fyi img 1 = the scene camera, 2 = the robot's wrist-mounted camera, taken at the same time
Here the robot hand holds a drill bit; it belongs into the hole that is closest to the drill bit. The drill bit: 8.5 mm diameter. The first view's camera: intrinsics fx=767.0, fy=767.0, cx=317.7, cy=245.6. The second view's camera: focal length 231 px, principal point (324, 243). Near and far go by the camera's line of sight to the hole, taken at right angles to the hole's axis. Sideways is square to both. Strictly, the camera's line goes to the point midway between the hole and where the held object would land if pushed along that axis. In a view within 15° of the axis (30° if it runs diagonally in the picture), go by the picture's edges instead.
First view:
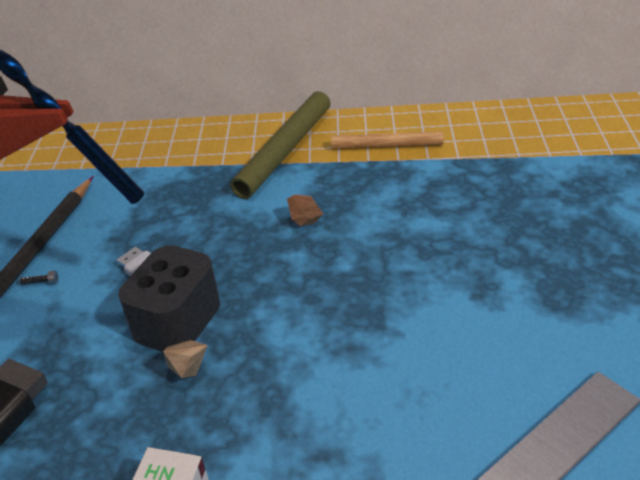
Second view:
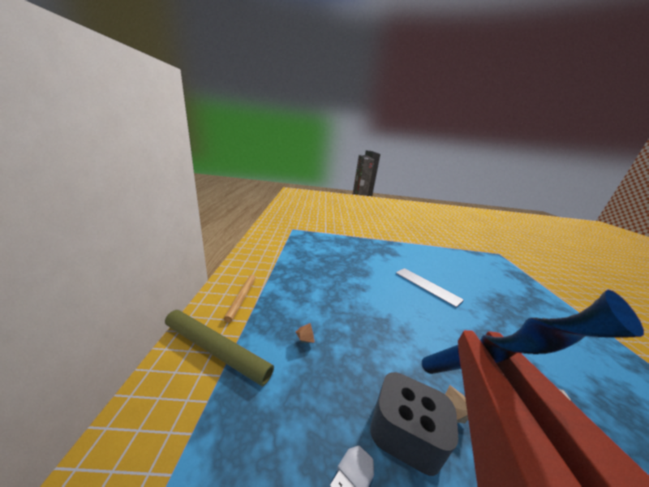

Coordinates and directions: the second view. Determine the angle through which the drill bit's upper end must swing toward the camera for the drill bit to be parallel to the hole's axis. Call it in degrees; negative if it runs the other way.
-30

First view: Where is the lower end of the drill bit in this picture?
(138, 198)

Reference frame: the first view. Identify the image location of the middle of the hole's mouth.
(159, 266)

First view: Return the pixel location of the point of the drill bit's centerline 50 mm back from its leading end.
(62, 120)

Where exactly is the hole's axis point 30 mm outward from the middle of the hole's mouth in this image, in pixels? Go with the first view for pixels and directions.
(147, 221)

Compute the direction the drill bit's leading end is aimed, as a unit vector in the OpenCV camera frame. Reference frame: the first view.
[0.59, 0.68, 0.44]

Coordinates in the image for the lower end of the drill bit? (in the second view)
(428, 365)

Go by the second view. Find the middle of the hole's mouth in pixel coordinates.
(405, 412)

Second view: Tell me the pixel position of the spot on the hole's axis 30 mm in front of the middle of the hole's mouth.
(419, 381)

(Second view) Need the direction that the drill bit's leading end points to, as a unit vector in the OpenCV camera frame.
[0.03, 0.54, 0.84]

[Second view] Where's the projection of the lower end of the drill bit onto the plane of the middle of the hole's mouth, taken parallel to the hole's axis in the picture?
(407, 414)

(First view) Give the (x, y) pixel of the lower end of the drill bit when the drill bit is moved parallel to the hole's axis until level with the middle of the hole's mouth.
(157, 266)
